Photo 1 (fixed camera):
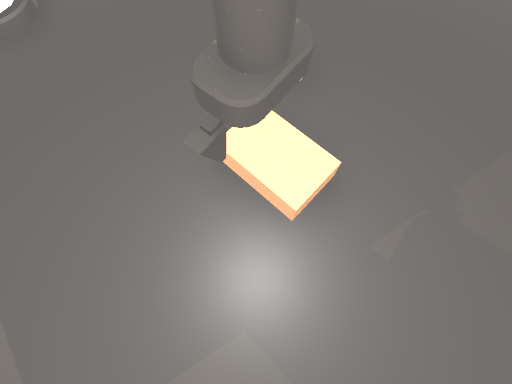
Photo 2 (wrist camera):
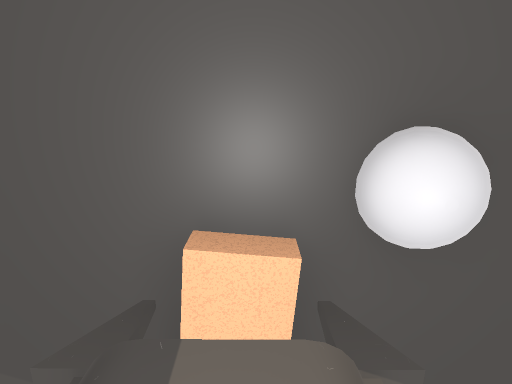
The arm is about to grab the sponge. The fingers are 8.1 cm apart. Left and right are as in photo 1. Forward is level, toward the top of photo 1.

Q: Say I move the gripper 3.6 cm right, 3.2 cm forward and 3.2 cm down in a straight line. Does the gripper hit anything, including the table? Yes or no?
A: Yes
